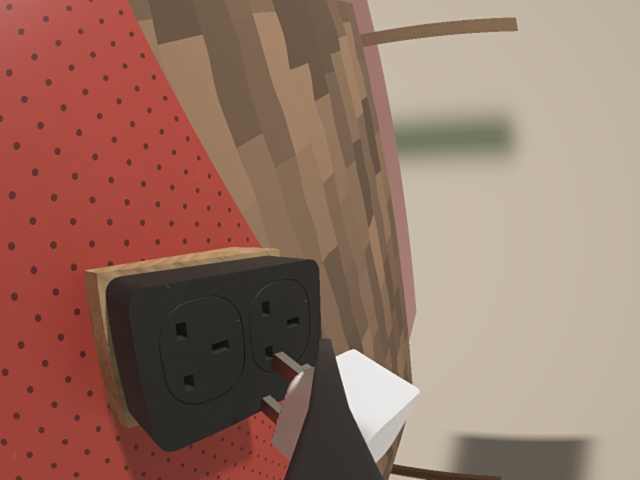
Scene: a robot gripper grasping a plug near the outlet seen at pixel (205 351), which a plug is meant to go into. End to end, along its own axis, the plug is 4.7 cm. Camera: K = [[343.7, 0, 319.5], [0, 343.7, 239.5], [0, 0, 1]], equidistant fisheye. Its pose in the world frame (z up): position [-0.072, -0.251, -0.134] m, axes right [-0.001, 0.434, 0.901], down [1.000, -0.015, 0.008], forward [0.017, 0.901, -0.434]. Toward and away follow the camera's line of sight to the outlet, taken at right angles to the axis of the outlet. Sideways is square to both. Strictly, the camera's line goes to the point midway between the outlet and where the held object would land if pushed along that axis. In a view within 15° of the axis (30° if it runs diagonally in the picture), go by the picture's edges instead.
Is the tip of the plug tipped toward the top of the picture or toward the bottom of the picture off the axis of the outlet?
up
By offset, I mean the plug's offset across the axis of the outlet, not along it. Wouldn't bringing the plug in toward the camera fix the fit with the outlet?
Yes
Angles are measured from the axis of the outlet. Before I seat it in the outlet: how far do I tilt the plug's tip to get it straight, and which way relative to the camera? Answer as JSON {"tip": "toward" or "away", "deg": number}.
{"tip": "away", "deg": 12}
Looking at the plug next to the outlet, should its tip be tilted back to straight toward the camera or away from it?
Its tip should be tilted back away from the camera.
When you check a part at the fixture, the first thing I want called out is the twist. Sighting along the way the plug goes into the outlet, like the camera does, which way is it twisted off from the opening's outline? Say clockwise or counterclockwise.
clockwise
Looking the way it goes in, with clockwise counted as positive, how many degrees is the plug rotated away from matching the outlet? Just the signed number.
+4
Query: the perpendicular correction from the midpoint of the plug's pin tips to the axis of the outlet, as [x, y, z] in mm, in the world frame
[-8.5, -21.6, -5.3]
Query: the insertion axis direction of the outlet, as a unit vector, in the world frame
[-0.02, 0.24, -0.97]
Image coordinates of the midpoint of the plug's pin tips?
(286, 374)
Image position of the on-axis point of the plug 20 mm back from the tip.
(323, 403)
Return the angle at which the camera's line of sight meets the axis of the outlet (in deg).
36
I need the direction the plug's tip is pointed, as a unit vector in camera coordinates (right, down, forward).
[-0.73, -0.36, 0.58]
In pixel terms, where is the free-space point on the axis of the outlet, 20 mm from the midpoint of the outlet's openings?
(234, 366)
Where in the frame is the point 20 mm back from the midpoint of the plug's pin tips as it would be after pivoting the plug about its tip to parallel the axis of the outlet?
(325, 389)
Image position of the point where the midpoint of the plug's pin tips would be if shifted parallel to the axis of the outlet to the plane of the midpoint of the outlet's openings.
(249, 358)
